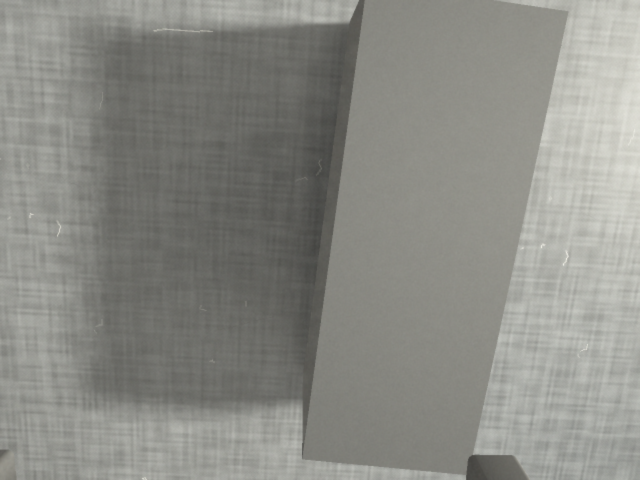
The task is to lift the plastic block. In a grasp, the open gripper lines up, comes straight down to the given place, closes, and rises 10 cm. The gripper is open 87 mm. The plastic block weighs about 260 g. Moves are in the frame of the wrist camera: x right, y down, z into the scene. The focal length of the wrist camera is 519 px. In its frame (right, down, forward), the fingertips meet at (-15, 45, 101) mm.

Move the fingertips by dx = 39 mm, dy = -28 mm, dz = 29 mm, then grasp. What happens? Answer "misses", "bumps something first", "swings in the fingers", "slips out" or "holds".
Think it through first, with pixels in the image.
Open fingertips: (243, 302) and (589, 309)
Their height above the table: 54 mm
Way in: clear.
Between the pads: nothing. They close 6 mm short of it.
Answer: misses
